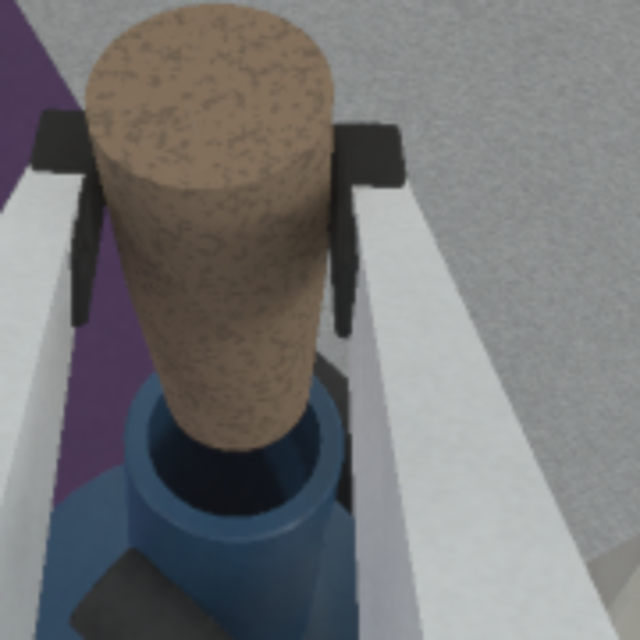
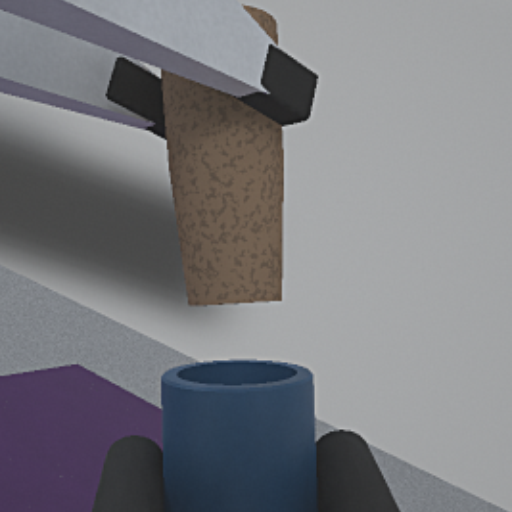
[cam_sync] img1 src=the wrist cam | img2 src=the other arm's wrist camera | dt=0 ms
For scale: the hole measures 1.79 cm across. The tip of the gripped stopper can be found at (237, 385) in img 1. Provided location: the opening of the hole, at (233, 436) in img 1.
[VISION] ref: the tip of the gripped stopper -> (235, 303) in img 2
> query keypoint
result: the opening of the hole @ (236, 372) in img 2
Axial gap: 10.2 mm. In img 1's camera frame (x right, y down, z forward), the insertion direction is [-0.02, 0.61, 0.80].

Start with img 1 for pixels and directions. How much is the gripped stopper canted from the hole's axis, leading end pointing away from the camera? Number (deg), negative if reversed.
-1
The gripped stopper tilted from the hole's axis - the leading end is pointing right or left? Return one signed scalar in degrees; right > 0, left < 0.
5
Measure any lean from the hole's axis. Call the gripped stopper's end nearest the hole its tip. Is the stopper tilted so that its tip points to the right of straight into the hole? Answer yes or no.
yes
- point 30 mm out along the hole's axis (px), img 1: (246, 273)
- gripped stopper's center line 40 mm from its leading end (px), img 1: (210, 111)
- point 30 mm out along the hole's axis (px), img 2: (230, 171)
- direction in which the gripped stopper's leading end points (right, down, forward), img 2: [0.06, 0.99, -0.11]
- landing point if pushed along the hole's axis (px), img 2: (237, 372)
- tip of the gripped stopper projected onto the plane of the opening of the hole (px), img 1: (233, 435)
